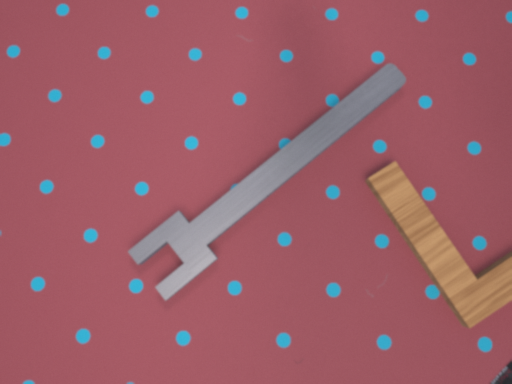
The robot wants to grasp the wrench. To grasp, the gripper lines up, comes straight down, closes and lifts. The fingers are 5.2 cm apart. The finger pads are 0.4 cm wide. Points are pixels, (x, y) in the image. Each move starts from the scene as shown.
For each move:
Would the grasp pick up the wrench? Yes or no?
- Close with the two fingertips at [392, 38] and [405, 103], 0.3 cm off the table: No
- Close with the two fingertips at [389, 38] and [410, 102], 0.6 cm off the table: No
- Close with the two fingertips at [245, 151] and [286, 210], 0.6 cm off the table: Yes
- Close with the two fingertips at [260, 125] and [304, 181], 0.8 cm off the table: Yes
